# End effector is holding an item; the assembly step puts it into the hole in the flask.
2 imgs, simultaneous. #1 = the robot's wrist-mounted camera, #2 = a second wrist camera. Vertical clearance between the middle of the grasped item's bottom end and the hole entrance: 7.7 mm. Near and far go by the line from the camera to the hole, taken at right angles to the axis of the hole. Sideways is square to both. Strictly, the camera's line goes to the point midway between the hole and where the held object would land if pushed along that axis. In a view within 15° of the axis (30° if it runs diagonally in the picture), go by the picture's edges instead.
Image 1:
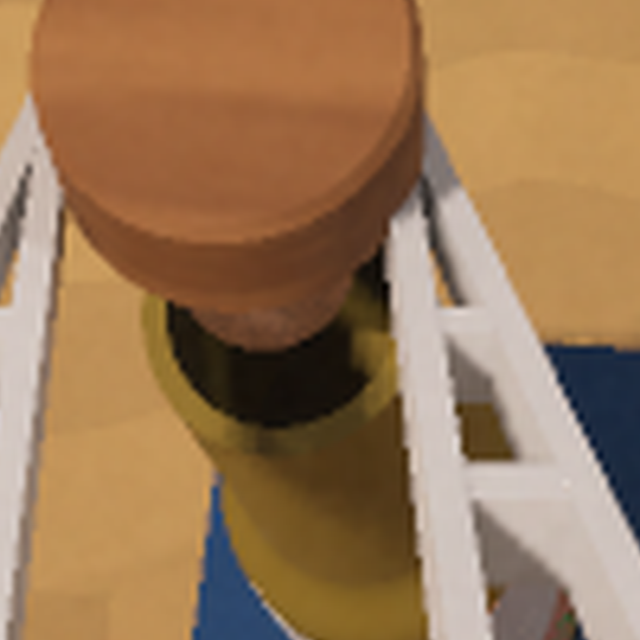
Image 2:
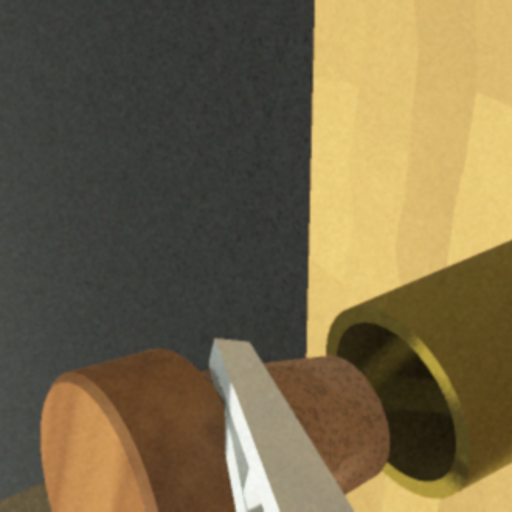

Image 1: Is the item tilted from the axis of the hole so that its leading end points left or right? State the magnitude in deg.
left, 7°
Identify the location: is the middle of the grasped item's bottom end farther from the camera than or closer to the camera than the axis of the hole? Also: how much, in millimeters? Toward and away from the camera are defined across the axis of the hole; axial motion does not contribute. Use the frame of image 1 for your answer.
farther, 1.0 mm
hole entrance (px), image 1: [282, 298]
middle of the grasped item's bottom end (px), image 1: [264, 254]
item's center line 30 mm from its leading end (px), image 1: [235, 100]
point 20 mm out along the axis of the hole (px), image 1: [235, 209]
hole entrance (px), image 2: [391, 401]
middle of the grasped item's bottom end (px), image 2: [344, 416]
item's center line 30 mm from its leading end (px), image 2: [161, 479]
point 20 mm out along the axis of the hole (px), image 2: [277, 455]
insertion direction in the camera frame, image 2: [0.89, -0.26, 0.37]
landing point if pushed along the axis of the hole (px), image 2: [386, 396]
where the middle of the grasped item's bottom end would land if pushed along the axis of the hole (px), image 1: [281, 287]
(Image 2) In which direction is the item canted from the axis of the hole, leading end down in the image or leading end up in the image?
down
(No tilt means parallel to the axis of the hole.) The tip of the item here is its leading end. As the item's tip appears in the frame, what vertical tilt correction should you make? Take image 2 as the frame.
Tip tilted up
